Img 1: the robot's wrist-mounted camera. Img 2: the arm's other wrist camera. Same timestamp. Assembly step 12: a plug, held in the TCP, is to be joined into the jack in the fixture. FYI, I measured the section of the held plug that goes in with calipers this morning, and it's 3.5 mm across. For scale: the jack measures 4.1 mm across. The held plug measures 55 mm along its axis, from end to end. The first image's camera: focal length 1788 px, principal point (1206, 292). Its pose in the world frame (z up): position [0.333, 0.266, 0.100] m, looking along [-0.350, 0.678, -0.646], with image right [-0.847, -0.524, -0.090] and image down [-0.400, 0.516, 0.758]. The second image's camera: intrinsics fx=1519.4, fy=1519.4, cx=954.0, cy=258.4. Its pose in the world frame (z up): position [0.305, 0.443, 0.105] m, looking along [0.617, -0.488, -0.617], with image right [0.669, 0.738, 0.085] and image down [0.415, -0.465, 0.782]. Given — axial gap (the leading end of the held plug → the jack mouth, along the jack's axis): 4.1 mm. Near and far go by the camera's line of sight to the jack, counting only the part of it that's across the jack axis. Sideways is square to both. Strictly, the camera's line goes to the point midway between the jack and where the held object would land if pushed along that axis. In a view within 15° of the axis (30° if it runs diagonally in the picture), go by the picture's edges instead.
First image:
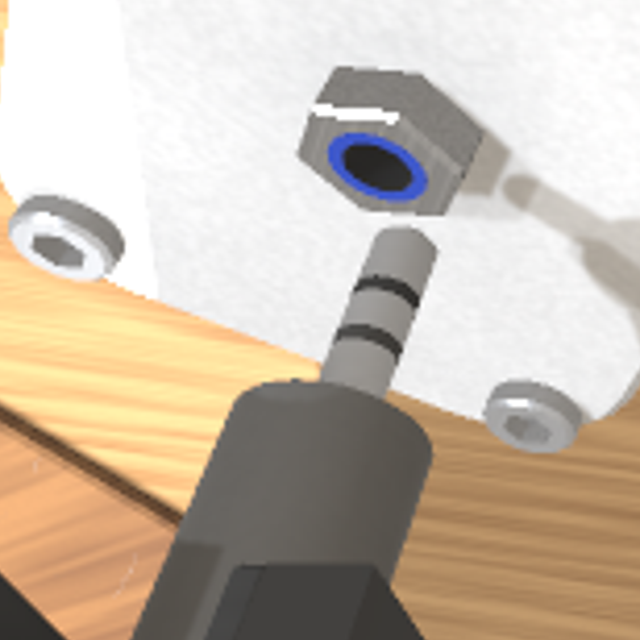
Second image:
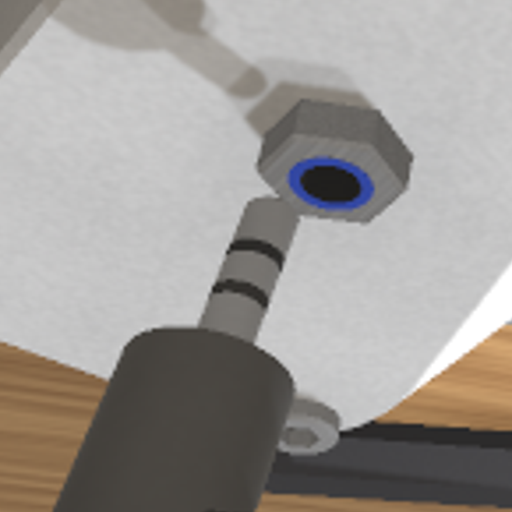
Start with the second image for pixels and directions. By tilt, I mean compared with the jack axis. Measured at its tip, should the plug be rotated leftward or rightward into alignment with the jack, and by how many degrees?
Leftward, 5°
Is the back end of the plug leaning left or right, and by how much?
Left, 5°
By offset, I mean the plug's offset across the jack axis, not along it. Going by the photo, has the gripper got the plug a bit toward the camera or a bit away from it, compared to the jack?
A bit toward the camera, 1.1 mm.
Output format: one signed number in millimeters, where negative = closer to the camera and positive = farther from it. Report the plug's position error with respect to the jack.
-1.1
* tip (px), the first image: (408, 240)
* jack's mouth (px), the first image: (377, 167)
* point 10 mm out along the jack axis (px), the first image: (307, 296)
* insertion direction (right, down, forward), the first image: [0.09, -0.76, 0.65]
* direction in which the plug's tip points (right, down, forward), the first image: [0.00, -0.77, 0.64]
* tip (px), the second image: (274, 208)
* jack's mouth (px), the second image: (331, 184)
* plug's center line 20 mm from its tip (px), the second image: (178, 457)
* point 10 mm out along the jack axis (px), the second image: (306, 296)
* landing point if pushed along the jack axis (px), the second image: (286, 164)
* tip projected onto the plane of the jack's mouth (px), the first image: (434, 189)
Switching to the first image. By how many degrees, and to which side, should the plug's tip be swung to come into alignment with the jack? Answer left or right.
4 degrees, right
